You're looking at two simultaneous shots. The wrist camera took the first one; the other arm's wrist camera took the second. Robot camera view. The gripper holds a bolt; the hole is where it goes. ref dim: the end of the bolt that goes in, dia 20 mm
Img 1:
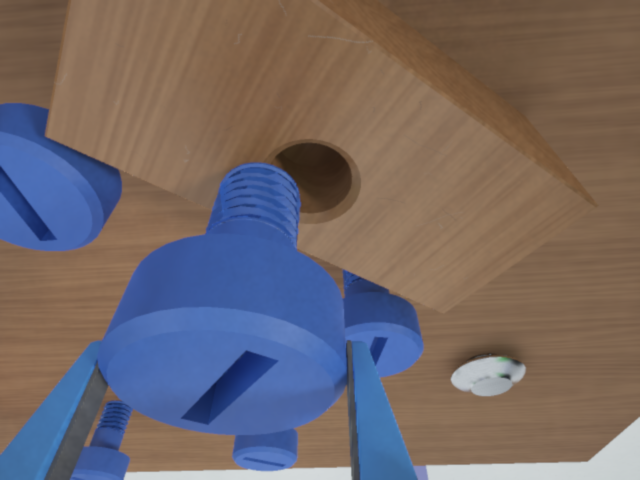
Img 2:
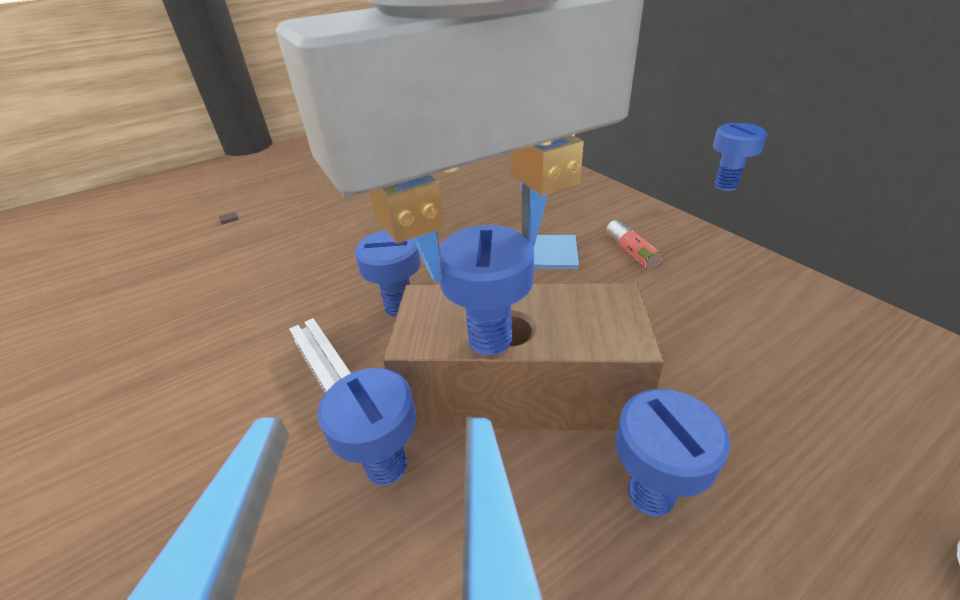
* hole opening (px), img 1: x=309, y=185
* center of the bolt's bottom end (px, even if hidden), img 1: x=260, y=194
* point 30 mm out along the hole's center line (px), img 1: x=306, y=279
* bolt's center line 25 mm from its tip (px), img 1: x=246, y=270
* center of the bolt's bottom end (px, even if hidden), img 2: x=490, y=340
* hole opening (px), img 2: x=509, y=327
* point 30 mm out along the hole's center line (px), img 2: x=508, y=276
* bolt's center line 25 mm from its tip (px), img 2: x=487, y=298
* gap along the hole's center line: 0 mm
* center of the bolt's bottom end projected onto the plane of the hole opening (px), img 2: x=490, y=341
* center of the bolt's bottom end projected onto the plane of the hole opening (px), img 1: x=260, y=194
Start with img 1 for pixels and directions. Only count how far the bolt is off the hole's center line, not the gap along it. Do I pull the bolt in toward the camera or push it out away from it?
Pull it in toward the camera, 5 mm.
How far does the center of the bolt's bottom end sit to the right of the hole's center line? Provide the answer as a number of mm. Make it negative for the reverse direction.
-12
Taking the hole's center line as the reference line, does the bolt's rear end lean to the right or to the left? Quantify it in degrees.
0°
